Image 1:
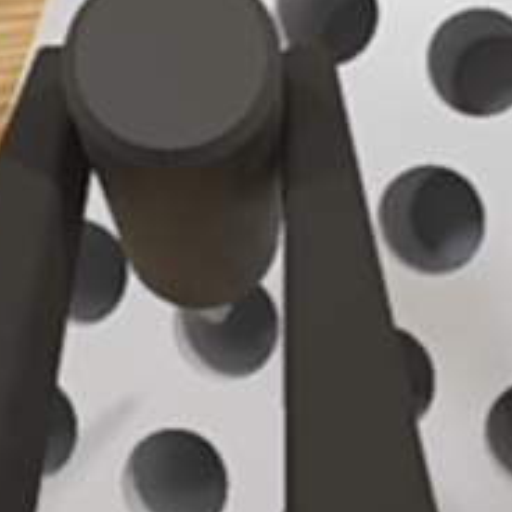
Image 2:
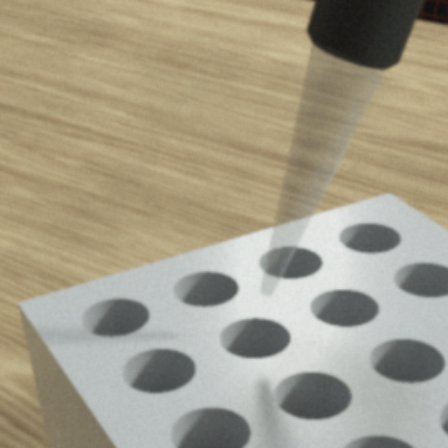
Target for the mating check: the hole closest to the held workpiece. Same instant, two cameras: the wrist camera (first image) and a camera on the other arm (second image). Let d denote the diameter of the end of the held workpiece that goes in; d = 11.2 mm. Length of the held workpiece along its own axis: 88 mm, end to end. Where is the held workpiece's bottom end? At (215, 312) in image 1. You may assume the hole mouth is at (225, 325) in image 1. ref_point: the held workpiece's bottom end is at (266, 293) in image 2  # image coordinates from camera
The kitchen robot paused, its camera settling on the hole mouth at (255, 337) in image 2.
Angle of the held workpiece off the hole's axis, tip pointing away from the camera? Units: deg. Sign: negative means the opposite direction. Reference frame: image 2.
-4
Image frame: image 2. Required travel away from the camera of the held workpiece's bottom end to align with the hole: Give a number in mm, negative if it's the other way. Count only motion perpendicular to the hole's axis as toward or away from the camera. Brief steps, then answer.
Image 2: tip at (266, 293), hole at (255, 337)
Image 1: tip at (215, 312), hole at (225, 325)
Let g be the gap along the axis, d the offset away from image 2's camera, and s the offset to the right in image 2
s ≈ 1.8 mm
In image 2 it looks 7.4 mm out along the axis: 0.82 g + 0.57 d = 7.4
In image 1 it looks -1.7 mm across the axis (down is positive): -0.94 d - 0.34 s = -1.7
Solving: g = 8.2 mm, d = 1.2 mm
Answer: -1.2
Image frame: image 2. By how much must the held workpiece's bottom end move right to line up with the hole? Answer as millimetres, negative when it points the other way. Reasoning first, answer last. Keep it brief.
Tip at (266, 293), hole at (255, 337)
Gap along the axis ≈ 8.2 mm
Pushed straight in, it lands at (265, 334)
Its miss has a component of 10.2 px right
Scale that way ≈ 5.7 px/mm
Offset = 10.2 / 5.7 = 1.8 mm
Answer: -1.8
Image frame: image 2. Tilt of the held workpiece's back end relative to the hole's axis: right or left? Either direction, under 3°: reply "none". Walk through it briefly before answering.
Tip at (266, 293)
30 mm back along its center line: (328, 116)
If it were straight, that would be at (268, 113)
The difference has a component of 60.8 px right
At about 6.86 px/mm, that's 60.8 / 6.86 = 8.9 mm
Its back end leans asin(8.9 / 30) = 17° that way, so its tip points left
Answer: right
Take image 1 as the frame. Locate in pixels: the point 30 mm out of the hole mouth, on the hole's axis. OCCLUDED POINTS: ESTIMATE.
(162, 350)
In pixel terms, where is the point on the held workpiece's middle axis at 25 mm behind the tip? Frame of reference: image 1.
(207, 265)
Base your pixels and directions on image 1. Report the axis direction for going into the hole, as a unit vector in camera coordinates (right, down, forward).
[0.16, 0.11, 0.98]
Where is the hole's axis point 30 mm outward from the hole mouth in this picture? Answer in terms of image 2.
(255, 171)
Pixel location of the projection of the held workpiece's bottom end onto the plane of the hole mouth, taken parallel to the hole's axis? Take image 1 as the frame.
(231, 307)
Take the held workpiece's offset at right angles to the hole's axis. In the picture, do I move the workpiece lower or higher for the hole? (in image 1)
Move it lower in the picture.
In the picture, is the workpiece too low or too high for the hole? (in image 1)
It's too high in the picture.
